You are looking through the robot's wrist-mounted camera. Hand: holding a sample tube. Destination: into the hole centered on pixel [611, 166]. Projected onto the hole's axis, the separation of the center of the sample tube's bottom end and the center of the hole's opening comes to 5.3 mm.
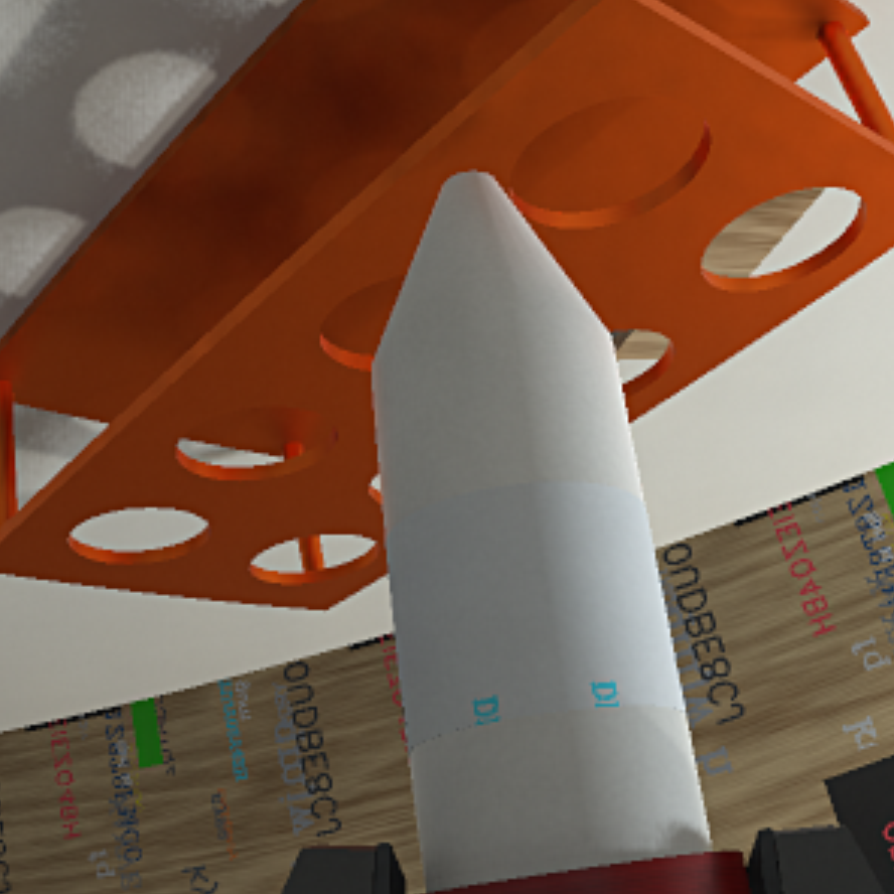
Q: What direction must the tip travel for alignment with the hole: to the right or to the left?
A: Right

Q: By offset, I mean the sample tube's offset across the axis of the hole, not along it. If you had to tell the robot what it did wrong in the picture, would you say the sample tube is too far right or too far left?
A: I'd say it's too far left.

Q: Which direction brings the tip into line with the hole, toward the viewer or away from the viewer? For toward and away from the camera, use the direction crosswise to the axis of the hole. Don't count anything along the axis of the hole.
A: Away

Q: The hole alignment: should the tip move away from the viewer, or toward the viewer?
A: Away

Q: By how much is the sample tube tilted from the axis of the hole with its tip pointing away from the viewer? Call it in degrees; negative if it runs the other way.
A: 1

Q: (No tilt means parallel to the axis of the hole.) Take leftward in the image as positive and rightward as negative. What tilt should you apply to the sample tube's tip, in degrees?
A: 6°

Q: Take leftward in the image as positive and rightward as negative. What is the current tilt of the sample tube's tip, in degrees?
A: -6°

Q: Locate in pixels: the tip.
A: (469, 188)

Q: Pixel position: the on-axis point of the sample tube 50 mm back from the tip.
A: (527, 604)

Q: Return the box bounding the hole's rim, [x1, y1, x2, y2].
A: [509, 96, 710, 228]

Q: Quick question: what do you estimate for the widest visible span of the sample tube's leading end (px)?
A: 55 px

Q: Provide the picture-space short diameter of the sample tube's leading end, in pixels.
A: 32 px

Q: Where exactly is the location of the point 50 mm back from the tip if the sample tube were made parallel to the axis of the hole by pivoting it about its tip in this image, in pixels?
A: (582, 594)

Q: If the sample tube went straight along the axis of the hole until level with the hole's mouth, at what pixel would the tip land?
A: (460, 152)
